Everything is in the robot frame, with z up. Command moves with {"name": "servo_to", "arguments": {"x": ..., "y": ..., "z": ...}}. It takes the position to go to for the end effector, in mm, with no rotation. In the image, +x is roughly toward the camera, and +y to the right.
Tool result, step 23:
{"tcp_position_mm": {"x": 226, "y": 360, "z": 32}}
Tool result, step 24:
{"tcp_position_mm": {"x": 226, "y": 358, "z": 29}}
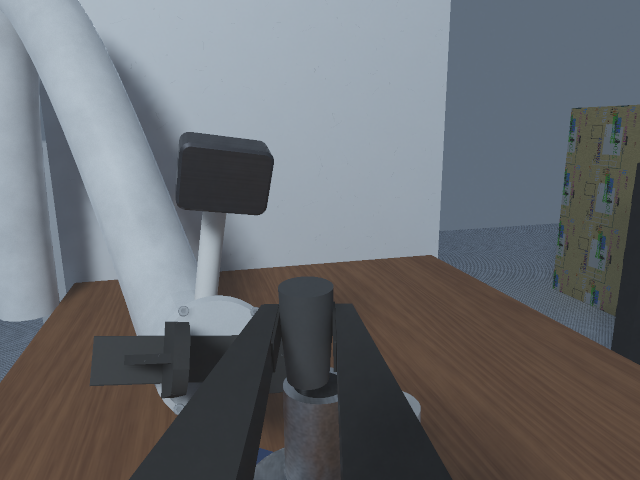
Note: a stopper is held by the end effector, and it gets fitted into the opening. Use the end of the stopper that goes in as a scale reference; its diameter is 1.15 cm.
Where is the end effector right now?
{"x": 226, "y": 358, "z": 29}

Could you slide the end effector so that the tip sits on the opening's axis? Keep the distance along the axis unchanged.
{"name": "servo_to", "arguments": {"x": 224, "y": 361, "z": 29}}
